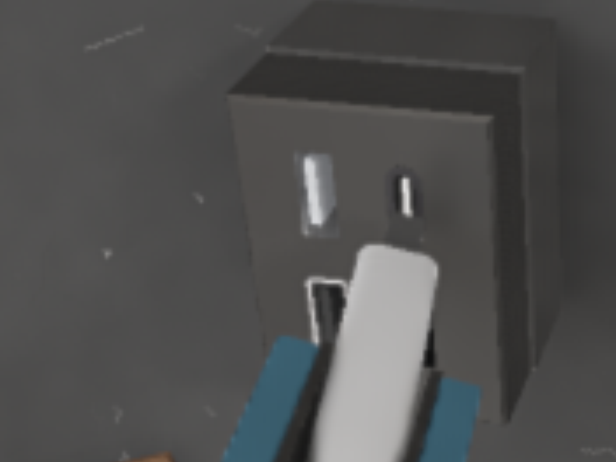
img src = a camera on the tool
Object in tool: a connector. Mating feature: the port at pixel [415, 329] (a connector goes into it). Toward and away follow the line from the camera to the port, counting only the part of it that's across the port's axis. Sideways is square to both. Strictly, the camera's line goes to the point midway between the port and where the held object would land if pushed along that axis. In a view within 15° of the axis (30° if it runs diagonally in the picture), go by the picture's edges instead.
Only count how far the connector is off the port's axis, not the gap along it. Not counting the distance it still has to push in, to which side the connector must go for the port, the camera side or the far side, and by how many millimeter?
To the far side, 15.7 mm.
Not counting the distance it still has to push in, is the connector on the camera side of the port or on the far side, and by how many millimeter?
On the camera side, 15.7 mm.
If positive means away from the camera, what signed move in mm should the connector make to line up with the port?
+15.7 mm
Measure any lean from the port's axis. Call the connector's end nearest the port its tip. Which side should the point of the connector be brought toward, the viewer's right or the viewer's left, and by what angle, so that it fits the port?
The viewer's right, 10.1°
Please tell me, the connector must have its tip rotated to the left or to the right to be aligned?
To the right.
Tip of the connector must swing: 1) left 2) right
2
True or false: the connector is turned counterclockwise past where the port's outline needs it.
False
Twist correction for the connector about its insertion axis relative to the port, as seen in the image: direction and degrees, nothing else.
counterclockwise 16.1°
